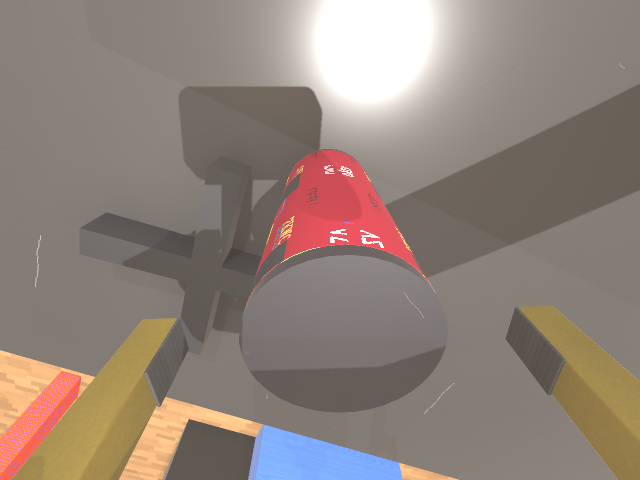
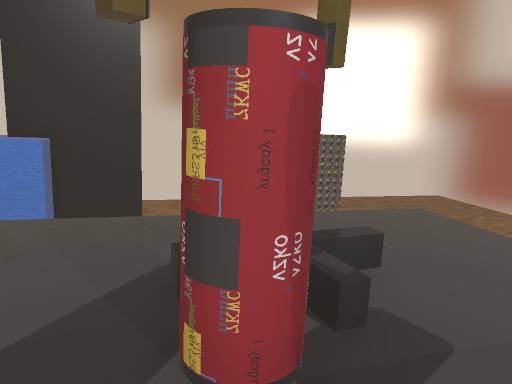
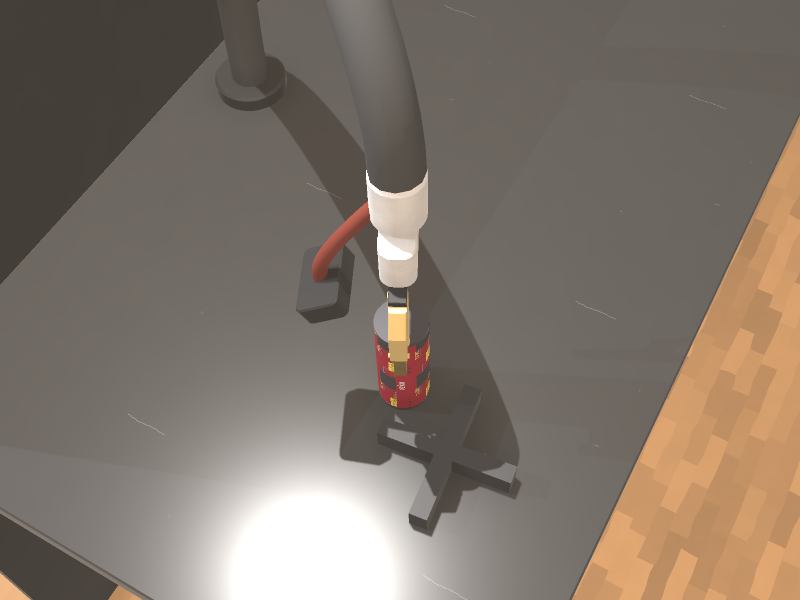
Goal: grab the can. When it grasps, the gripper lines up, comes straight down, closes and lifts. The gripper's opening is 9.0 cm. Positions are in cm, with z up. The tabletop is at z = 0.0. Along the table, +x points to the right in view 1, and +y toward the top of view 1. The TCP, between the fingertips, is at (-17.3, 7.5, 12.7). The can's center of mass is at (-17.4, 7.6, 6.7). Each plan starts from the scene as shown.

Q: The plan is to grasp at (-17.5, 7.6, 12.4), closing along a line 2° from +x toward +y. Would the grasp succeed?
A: Yes.

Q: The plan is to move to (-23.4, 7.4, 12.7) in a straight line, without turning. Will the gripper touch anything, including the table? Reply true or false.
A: true

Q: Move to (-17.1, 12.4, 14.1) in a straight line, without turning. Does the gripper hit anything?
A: No
